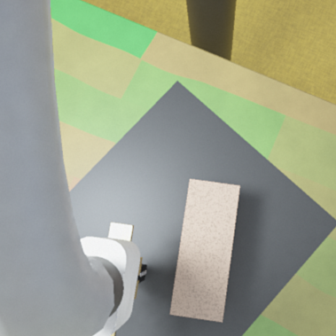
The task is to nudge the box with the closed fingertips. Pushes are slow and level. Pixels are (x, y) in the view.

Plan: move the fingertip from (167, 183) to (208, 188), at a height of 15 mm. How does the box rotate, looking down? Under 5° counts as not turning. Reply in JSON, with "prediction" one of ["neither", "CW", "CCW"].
{"prediction": "CW"}
